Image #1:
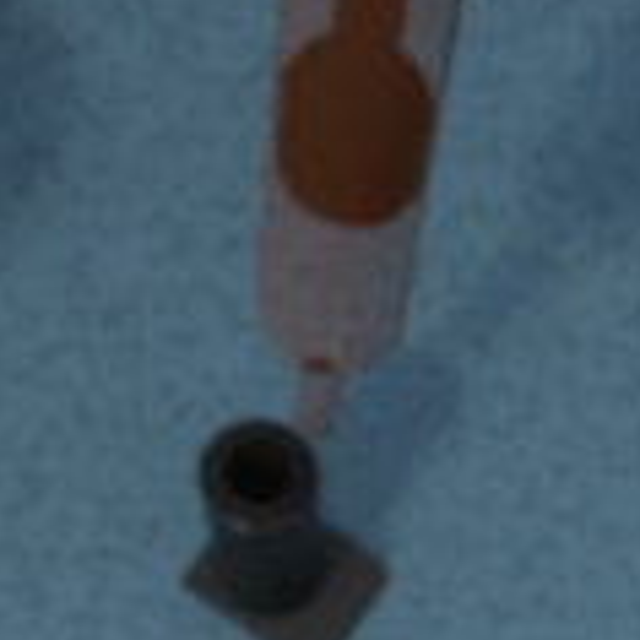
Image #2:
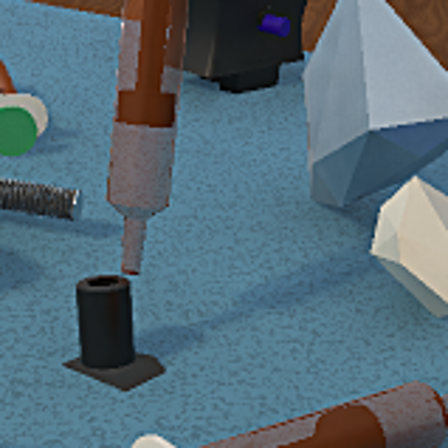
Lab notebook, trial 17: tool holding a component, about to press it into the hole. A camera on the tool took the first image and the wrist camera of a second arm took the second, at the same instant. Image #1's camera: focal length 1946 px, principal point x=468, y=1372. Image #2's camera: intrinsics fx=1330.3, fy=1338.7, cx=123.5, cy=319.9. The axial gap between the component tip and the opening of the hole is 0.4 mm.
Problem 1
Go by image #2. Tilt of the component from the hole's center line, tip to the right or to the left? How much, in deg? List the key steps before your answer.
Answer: Tip at x=130, y=272
30 mm back along its center line: x=145, y=119
If it were straight, that would be at x=121, y=119
The difference has a component of 24.0 px to the right
At about 5.24 px/mm, that's 24.0 / 5.24 = 4.6 mm
Its rear end leans asin(4.6 / 30) = 9° that way, so its tip points to the left
Answer: Left, 9°

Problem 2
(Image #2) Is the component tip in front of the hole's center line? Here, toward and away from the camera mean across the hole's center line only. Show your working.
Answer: Image #2: tip at x=130, y=272, hole at x=102, y=282
Image #1: tip at x=315, y=421, hole at x=258, y=472
Let g be the gap along the axis, d the offset away from image #2's camera, and s the offset to the right in image #2
s ≈ 5.5 mm
In image #2 it looks 1.5 mm out along the axis: 0.96 g + 0.27 d = 1.5
In image #1 it looks 3.5 mm out along the axis: 0.52 g + 0.85 d - 0.04 s = 3.5
Solving: g = 0.4 mm, d = 4.1 mm
Answer: No

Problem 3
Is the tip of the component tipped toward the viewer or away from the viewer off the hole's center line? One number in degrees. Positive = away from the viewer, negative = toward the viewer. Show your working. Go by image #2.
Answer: If it were straight, the component would be seen about 75° from end-on
It's seen about 79° from end-on
Its rear end leans 79 - 75 = 4° away from the viewer, so its tip points toward the viewer
Answer: -4
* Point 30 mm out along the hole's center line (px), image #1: x=222, y=241
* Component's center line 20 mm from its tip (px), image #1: x=337, y=254
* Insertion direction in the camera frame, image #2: [0.06, 0.95, 0.30]
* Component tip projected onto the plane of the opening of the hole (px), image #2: x=130, y=274
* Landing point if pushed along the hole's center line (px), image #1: x=315, y=423

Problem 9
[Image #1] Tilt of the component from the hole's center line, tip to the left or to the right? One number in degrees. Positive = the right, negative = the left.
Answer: -9

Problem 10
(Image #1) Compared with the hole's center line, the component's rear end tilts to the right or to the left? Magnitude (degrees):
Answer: Right, 9°
